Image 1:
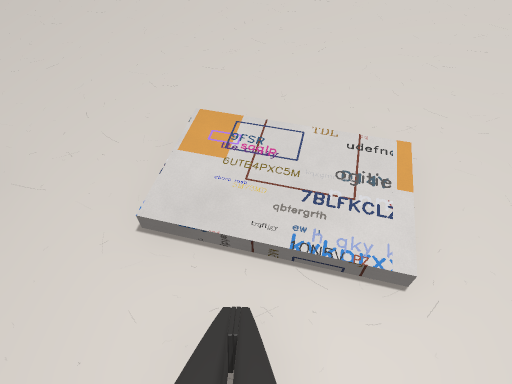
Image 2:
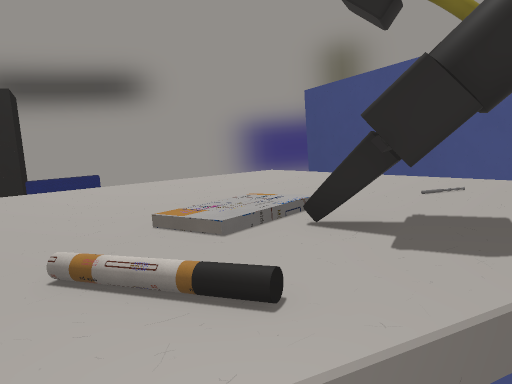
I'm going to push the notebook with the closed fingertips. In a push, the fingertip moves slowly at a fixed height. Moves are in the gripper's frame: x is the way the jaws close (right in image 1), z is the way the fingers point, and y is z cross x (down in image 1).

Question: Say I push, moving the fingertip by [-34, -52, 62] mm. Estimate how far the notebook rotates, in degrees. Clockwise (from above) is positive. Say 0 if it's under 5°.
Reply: 21
